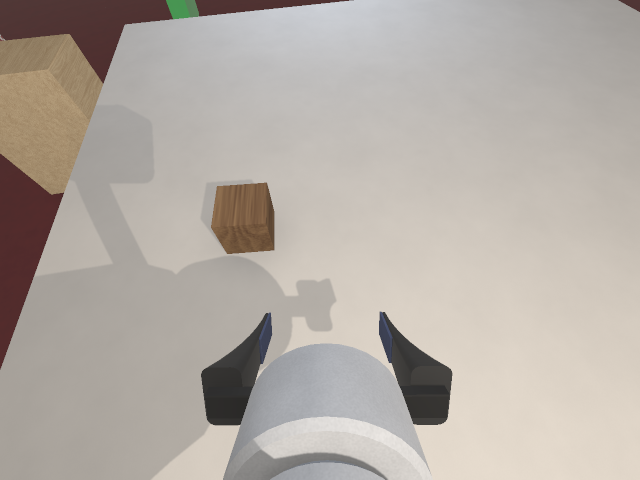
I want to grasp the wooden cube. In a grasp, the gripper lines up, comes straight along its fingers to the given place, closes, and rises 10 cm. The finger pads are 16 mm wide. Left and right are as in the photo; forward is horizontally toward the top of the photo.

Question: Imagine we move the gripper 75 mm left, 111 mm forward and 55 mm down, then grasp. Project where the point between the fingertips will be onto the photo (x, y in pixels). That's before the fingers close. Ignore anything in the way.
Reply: [250, 228]

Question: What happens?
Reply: It's held firmly, and lifts cleanly.

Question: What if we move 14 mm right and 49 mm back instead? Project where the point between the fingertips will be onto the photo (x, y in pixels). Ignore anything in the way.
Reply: [350, 412]

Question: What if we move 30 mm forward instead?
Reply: [324, 280]
